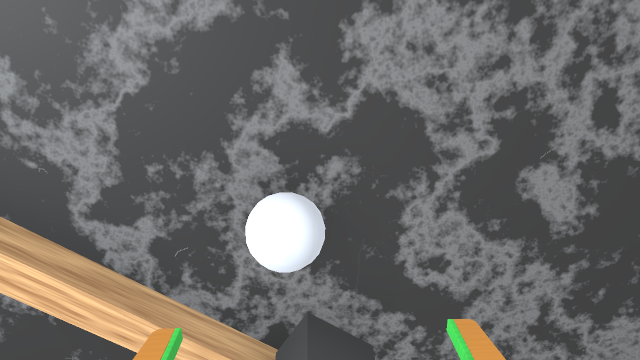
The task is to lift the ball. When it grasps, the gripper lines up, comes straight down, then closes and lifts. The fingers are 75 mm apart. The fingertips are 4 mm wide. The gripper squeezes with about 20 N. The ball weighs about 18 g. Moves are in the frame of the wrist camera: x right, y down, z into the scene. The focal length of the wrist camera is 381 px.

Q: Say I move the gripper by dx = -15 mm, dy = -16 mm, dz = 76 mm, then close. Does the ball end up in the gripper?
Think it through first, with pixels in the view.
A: Open fingertips: (208, 235) and (363, 231)
Their height above the table: 20 mm
Way in: clear.
The fingers overlap it by 18 mm from their tips.
Width at the pads: 37 mm
Once gripped, the pads press on it about 10° from head-on.
Weight: about 18 g
Center of mass: (285, 231), 1 mm horizontally from the middle of where it's gripped
The pads can hold that.
Answer: Yes.
